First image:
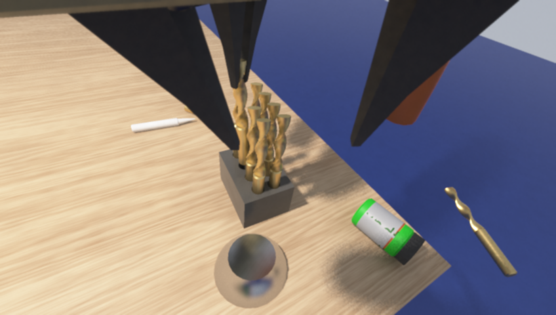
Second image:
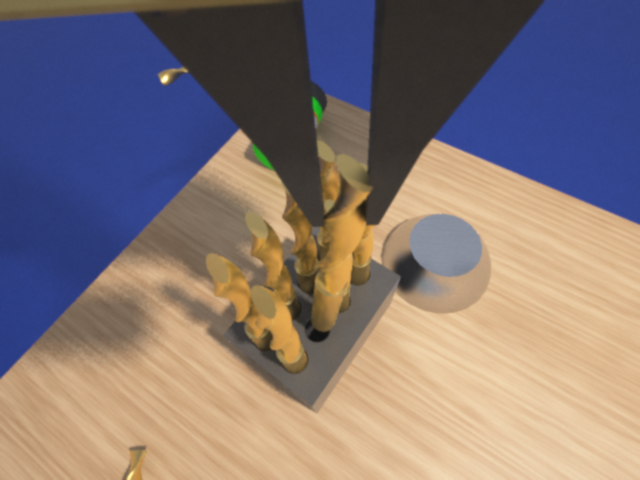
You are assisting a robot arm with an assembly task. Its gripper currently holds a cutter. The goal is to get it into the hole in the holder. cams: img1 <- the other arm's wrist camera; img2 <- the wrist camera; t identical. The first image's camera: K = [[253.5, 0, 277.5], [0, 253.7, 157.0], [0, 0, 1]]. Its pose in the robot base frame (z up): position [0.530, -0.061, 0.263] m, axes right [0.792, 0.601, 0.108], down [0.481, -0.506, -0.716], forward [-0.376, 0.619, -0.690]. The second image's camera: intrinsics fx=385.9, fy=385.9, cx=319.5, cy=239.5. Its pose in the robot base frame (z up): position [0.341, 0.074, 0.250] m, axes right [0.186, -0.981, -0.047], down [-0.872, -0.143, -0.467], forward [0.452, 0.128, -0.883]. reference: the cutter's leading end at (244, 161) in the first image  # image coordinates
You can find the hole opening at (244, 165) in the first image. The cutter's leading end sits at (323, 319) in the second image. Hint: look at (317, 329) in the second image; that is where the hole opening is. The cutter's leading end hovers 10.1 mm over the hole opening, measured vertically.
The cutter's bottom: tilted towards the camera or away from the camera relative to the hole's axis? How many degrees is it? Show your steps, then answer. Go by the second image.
Bottom at (323, 319)
50 mm back along its center line: (330, 284)
If it were straight, that would be at (318, 283)
The difference has a component of 2.5 px towards the camera
At about 2.38 px/mm, that's 2.5 / 2.38 = 1.1 mm
Its rear end leans asin(1.1 / 50) = 1° that way, so its bottom points away from the camera
Final answer: away, 1°
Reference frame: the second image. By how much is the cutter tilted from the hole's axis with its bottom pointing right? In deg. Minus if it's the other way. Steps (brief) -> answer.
Bottom at (323, 319)
50 mm back along its center line: (330, 284)
If it were straight, that would be at (318, 283)
The difference has a component of 12.2 px right
At about 2.54 px/mm, that's 12.2 / 2.54 = 4.8 mm
Its rear end leans asin(4.8 / 50) = 6° that way, so its bottom points left
Final answer: -6
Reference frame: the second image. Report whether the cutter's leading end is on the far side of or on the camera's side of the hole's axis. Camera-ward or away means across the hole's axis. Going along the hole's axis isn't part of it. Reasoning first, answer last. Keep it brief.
The second image: bottom at (323, 319), hole at (317, 329)
The first image: bottom at (244, 161), hole at (244, 165)
Let g be the gap along the axis, d the offset away from the second image's camera, and s the offset to the right in the second image
s ≈ 3.9 mm
In the second image it looks 3.9 mm out along the axis: 0.26 g + 0.96 d - 0.03 s = 3.9
In the first image it looks 4.0 mm out along the axis: 0.7 g - 0.26 d - 0.67 s = 4.0
Solving: g = 10.0 mm, d = 1.5 mm
Final answer: far side
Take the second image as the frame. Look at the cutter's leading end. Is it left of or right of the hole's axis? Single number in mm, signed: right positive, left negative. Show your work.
Bottom at (323, 319), hole at (317, 329)
Gap along the axis ≈ 10.1 mm
Pushed straight in, it lands at (323, 325)
Its miss has a component of 7.4 px right
Scale that way ≈ 1.89 px/mm
Offset = 7.4 / 1.89 = 3.9 mm
Final answer: 3.9
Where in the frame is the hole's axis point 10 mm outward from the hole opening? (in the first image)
(244, 159)
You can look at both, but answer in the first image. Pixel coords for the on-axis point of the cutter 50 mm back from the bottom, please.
(242, 128)
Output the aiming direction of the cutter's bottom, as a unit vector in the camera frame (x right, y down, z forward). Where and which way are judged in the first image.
[-0.06, 0.66, 0.75]
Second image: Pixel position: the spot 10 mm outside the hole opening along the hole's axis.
(316, 323)
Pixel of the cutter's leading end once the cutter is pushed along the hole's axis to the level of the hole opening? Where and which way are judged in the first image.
(244, 167)
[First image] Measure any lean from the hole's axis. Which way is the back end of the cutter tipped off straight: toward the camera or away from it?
The back end is tipped toward the camera.
